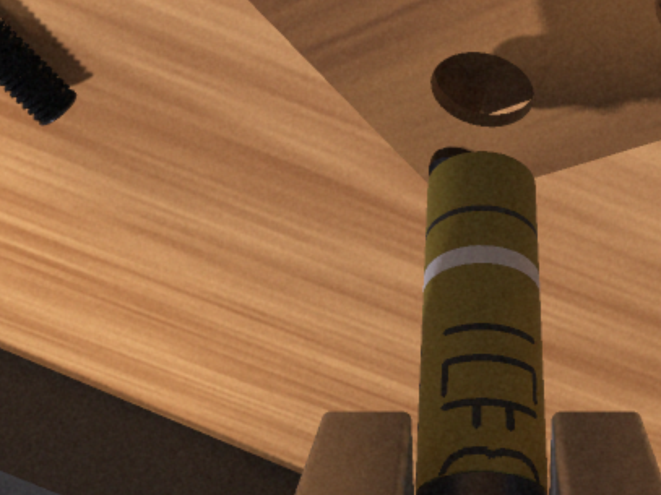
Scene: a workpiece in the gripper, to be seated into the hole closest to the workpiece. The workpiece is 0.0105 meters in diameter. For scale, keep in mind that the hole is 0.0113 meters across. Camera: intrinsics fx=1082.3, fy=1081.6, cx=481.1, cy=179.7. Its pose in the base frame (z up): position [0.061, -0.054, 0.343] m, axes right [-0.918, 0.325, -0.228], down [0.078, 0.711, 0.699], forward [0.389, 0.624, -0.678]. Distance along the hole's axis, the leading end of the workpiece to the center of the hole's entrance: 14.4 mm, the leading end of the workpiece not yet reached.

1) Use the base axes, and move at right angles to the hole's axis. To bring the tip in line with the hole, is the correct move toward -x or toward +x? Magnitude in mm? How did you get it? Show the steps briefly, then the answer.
Move to the right ≈ -2.2 mm, along [-0.87, 0.49, -0.06]
Move further from the camera ≈ 2.4 mm, along [0.49, 0.87, -0.07]
x: -2.2 × -0.87 + 2.4 × 0.49 = 3.1 mm
Answer: +x, 3.1 mm
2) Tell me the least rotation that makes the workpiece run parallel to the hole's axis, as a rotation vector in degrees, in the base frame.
[3, 10, -1]
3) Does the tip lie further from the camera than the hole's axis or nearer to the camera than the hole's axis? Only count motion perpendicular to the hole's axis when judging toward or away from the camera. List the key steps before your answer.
Tip at (481, 183), hole at (482, 90)
Gap along the axis ≈ 14.4 mm
Pushed straight in, it lands at (505, 80)
Its miss has a component of 15.5 px nearer to the camera
Scale that way ≈ 6.52 px/mm
Offset = 15.5 / 6.52 = 2.4 mm
Answer: Nearer
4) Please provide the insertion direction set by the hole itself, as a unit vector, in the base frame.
[0.02, -0.09, -1.00]
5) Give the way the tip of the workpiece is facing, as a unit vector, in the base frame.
[0.19, -0.15, -0.97]
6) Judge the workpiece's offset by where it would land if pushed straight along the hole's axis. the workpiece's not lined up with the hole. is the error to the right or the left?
to the right
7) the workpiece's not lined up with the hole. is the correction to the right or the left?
to the left
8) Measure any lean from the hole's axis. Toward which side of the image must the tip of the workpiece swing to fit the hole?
Right
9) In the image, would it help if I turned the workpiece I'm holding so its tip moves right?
Yes
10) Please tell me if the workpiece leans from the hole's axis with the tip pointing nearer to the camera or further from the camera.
Further
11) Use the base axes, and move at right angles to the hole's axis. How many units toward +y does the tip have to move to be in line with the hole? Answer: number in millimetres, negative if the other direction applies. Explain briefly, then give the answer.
Move to the right ≈ -2.2 mm, along [-0.87, 0.49, -0.06]
Move further from the camera ≈ 2.4 mm, along [0.49, 0.87, -0.07]
y: -2.2 × 0.49 + 2.4 × 0.87 = 1.0 mm
Answer: 1.0
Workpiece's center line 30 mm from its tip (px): (481, 472)
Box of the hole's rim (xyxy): [430, 52, 534, 127]
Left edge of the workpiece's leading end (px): (430, 178)
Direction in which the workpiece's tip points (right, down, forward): [0.00, -0.77, 0.64]
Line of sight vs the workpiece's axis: 50 degrees
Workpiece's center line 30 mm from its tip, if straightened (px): (415, 468)
